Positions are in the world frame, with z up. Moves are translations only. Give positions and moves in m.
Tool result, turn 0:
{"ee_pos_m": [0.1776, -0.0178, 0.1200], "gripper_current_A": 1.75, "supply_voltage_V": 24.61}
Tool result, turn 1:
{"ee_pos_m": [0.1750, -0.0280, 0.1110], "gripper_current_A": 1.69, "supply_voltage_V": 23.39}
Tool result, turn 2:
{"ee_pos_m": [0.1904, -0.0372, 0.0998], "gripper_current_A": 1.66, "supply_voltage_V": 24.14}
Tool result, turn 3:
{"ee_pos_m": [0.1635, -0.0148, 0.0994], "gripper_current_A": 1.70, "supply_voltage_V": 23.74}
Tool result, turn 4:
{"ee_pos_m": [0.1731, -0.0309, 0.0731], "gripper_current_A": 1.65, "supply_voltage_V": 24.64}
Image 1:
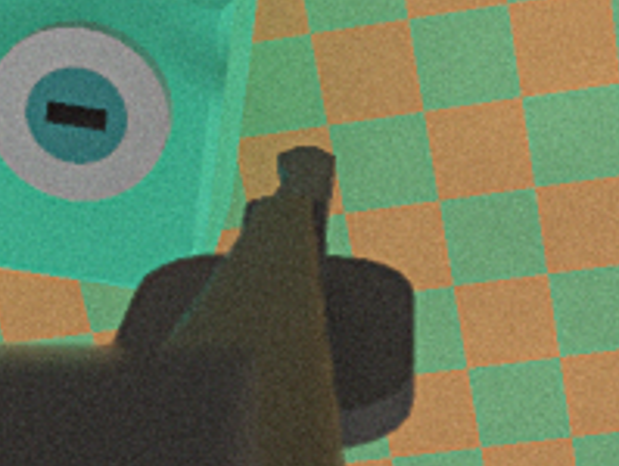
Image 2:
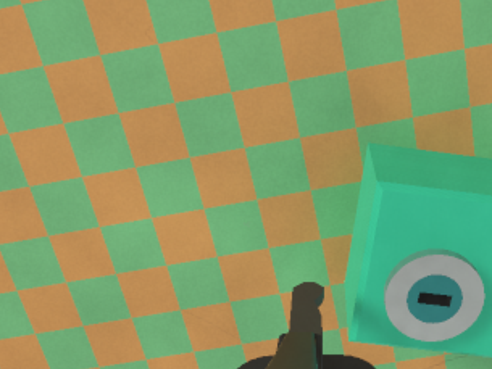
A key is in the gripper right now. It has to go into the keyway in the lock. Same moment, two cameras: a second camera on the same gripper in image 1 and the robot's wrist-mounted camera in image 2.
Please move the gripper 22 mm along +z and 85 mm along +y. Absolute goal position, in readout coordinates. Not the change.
[0.1731, 0.0541, 0.0951]

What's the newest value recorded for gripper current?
1.65 A

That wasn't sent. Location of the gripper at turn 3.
[0.1635, -0.0148, 0.0994]
